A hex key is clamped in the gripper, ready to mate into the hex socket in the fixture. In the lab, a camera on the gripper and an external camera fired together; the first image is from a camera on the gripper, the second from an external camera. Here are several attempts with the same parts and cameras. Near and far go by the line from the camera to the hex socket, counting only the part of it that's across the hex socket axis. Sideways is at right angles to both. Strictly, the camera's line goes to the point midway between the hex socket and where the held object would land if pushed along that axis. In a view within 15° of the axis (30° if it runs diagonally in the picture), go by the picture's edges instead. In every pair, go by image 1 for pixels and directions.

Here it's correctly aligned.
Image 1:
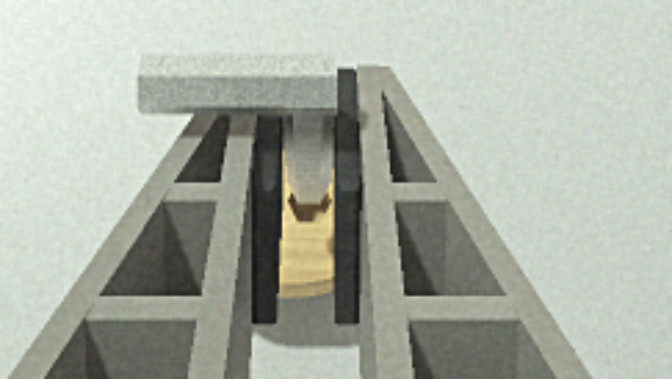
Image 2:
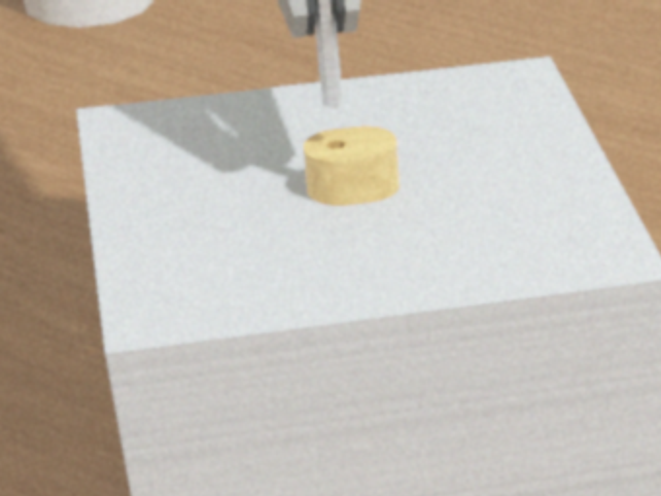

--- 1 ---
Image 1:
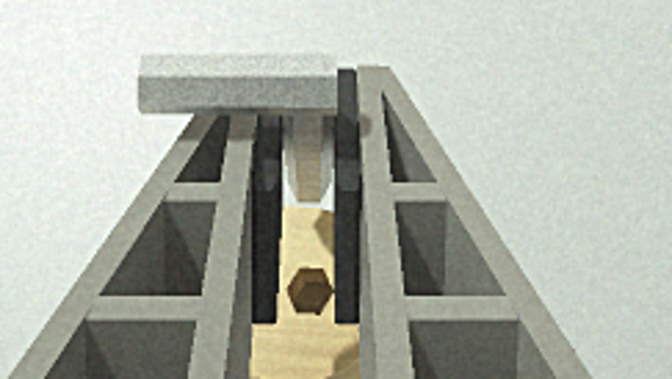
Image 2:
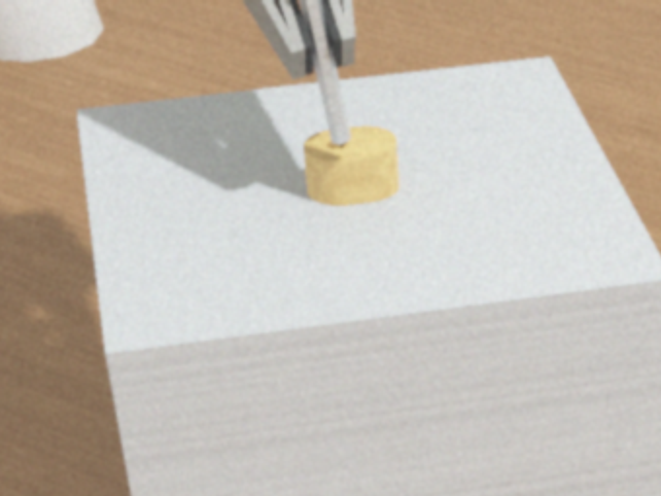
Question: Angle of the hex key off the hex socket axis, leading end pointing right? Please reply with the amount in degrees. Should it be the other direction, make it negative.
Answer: -3.0
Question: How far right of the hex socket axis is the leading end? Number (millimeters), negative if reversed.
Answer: +3.7
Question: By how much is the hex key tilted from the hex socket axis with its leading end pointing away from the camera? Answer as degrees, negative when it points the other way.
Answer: +9.0
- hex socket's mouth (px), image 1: x=309, y=290
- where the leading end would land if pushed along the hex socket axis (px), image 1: x=314, y=198

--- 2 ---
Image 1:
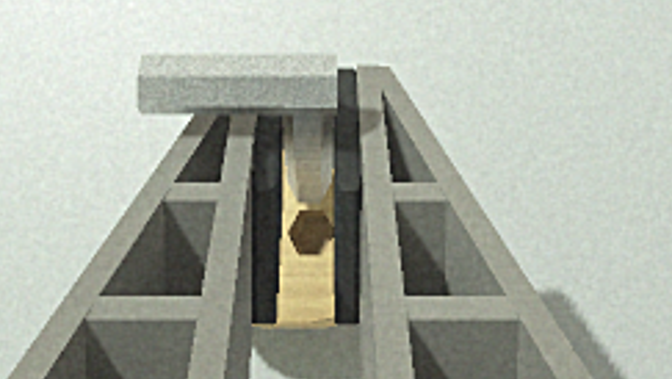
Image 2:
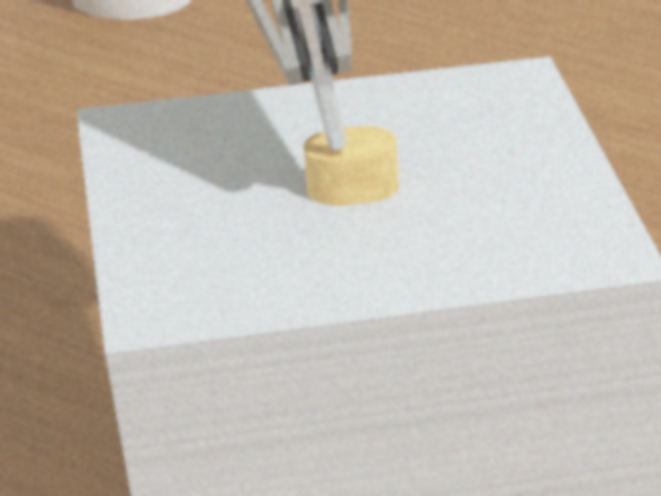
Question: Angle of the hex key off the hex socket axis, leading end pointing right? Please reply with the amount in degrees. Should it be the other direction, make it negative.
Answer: -8.2
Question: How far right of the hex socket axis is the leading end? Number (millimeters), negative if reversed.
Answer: +0.1
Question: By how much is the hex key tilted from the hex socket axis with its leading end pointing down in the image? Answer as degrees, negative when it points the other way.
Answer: +2.9
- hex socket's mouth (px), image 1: x=311, y=232
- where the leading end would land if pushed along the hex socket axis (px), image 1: x=312, y=185

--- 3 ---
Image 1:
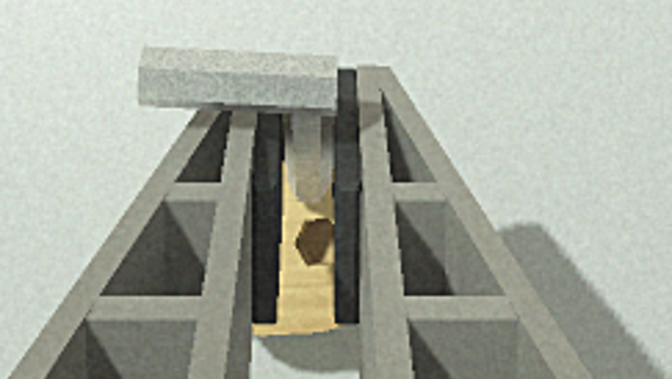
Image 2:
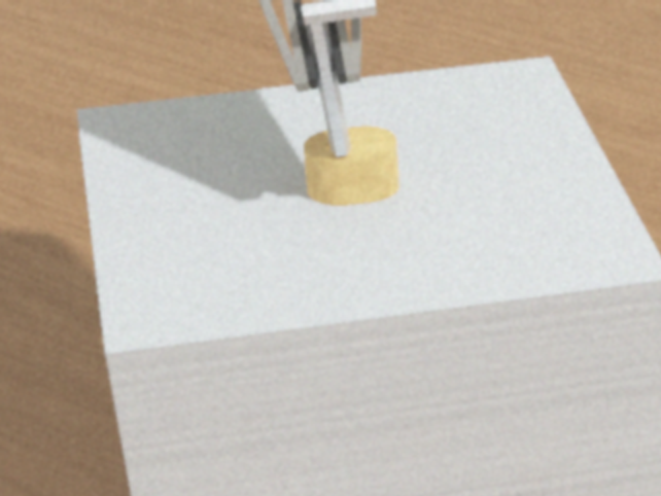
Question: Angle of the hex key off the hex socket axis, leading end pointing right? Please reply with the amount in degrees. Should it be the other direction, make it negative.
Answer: -5.5
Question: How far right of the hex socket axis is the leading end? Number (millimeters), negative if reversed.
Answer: -0.9
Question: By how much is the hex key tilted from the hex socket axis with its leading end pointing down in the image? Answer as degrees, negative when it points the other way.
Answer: +11.4
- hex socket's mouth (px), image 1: x=318, y=242
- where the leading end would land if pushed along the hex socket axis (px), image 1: x=310, y=182
